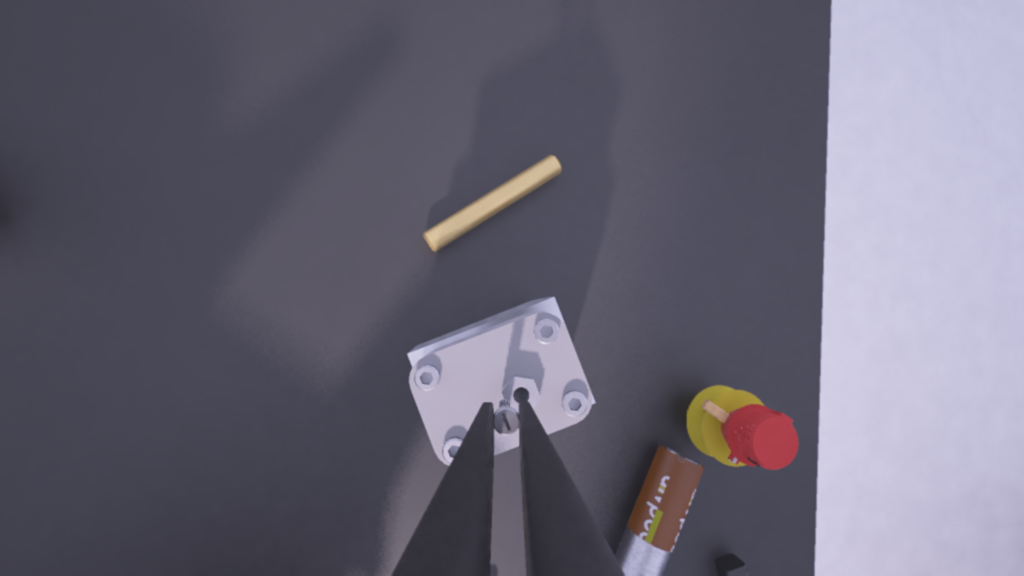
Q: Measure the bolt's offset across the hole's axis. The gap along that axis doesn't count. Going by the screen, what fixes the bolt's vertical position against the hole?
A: Bring it higher
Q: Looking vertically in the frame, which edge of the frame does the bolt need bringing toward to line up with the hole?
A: The top edge
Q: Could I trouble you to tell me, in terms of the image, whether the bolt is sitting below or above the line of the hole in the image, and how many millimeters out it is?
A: Below, 2 mm
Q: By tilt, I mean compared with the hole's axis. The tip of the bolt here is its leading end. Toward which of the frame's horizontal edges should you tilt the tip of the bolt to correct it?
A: Toward the top edge
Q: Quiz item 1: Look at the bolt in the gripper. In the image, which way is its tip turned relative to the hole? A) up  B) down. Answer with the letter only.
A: B
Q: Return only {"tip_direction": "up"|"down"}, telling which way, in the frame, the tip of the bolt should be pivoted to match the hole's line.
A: {"tip_direction": "up"}
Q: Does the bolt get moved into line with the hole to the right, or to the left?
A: right
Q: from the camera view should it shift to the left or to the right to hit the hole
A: to the right
